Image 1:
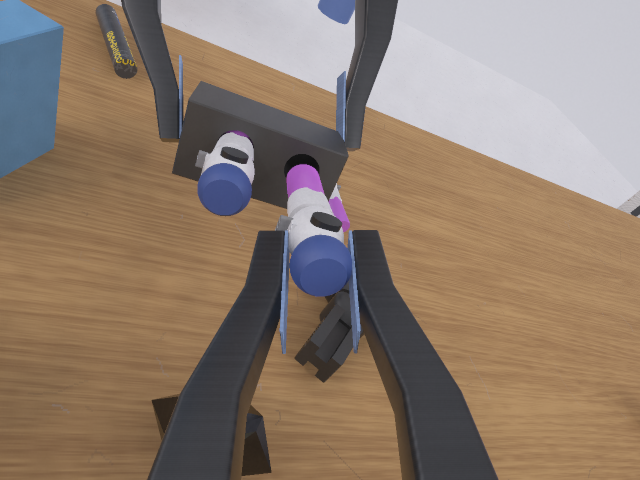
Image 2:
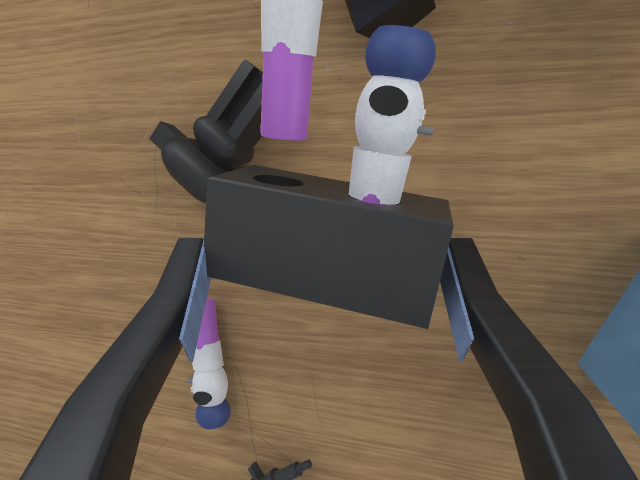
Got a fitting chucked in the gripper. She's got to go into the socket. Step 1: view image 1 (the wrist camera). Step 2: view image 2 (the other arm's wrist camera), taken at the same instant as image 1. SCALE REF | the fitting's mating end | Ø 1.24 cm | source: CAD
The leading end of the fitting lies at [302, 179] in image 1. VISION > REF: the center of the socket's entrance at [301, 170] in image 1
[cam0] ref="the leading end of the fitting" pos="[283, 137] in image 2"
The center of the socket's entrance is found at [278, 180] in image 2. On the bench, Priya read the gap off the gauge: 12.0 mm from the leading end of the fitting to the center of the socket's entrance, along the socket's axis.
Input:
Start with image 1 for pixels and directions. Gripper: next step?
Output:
Swing the fitting's back end 3 degrees to the left, pivoting on its leading end. Shift the fitting 2 mm further from the camera. Then guide it straight in.

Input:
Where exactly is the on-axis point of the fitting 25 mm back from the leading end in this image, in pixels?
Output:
[309, 211]

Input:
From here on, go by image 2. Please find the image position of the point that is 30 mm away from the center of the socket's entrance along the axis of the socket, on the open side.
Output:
[291, 64]

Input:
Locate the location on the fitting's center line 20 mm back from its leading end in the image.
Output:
[288, 55]

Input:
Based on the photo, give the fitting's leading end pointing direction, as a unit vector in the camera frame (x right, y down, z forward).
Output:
[-0.09, 0.94, 0.34]

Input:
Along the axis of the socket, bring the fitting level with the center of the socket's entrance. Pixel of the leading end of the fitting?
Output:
[279, 181]

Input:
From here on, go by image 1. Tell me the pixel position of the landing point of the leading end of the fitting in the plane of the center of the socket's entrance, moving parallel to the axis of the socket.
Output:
[301, 166]
